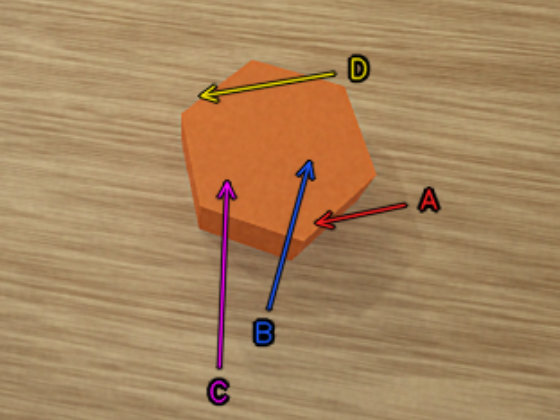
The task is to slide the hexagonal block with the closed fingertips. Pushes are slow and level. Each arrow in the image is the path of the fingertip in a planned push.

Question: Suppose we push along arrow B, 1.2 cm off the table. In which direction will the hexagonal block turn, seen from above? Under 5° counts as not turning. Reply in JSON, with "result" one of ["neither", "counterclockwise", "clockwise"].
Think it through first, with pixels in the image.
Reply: The push goes from [268, 308] to [309, 162].
In the image, it goes mostly up.
The center of mass is at [271, 158].
The push's line passes right of the center of mass.
Pushing up, right of the center of mass, turns it counterclockwise.
Answer: {"result": "counterclockwise"}
